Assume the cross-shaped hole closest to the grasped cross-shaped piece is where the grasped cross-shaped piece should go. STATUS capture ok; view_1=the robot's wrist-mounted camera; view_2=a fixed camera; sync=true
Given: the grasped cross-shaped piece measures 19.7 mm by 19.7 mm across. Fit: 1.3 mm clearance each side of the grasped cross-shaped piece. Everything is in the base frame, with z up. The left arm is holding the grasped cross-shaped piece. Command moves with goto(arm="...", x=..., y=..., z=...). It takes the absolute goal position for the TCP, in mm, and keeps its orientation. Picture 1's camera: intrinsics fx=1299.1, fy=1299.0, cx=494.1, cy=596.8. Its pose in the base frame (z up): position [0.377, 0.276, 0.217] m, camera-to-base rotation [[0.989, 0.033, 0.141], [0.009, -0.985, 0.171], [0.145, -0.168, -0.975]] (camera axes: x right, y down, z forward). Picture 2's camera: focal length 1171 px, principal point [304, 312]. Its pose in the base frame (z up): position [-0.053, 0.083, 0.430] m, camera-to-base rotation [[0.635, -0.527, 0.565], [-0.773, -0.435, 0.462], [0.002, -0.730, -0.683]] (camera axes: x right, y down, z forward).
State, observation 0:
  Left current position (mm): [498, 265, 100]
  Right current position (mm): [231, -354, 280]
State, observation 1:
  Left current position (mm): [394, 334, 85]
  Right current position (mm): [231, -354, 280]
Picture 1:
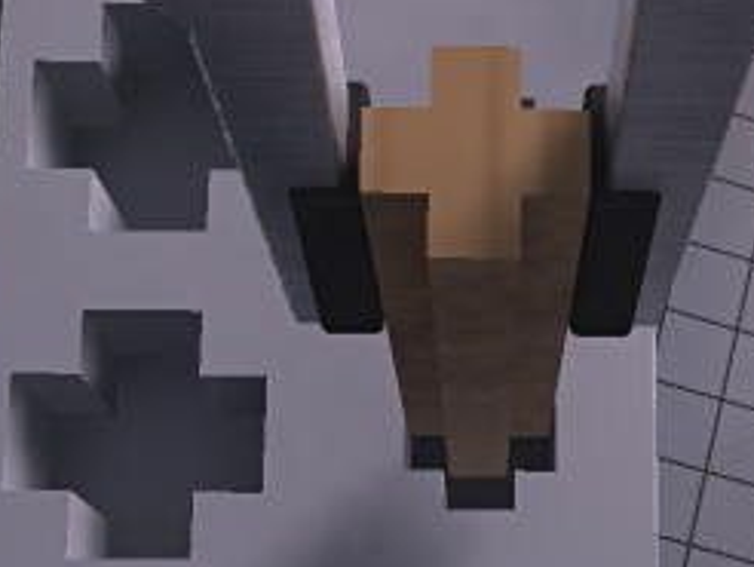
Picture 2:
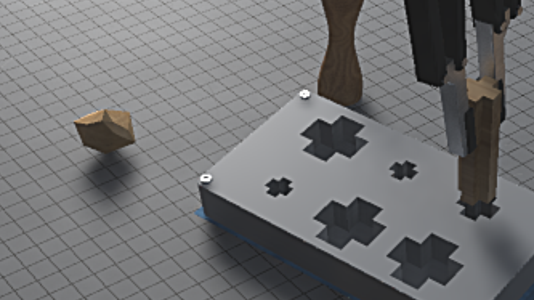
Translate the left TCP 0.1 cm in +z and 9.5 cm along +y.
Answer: goto(arm="left", x=394, y=429, z=86)

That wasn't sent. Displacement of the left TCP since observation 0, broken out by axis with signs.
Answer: [-104, 69, -15]
